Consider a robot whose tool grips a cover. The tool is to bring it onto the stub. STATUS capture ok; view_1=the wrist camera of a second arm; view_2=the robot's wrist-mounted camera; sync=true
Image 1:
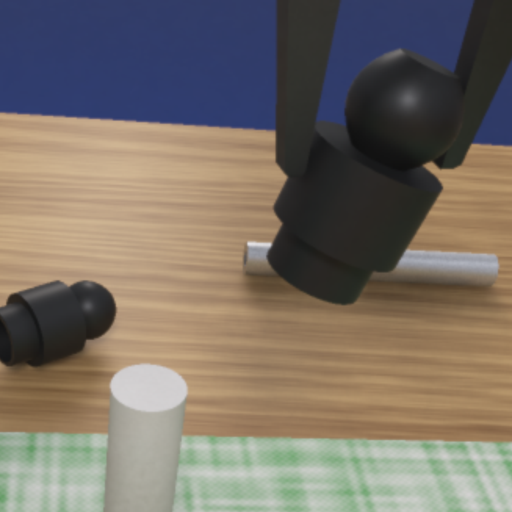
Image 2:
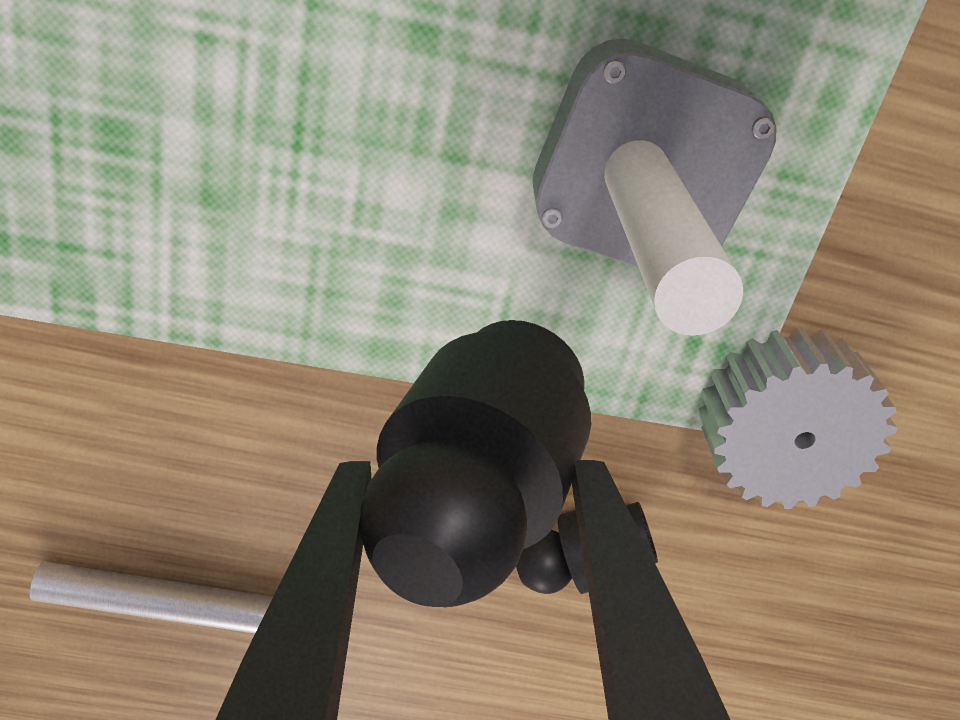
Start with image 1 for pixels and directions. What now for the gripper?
Swing the cover's back end 17 degrees left and 9 degrees to the near side, pivoting on its leading end. Shift the cover 27.5 mm left and 14.3 mm to the near side. Then guide it straight on.
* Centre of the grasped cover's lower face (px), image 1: (311, 277)
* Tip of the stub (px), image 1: (149, 387)
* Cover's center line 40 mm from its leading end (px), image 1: (424, 73)
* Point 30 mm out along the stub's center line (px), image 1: (161, 250)
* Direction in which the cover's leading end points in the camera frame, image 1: [-0.38, 0.76, 0.53]
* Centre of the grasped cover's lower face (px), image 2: (522, 375)
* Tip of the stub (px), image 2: (698, 297)
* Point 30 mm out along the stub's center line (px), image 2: (747, 395)
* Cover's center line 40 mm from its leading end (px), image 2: (422, 560)
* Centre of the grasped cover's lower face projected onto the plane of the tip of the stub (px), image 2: (516, 310)
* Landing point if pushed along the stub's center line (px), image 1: (293, 364)
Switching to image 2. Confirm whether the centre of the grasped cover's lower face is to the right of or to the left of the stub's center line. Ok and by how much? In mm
Left, 30.0 mm
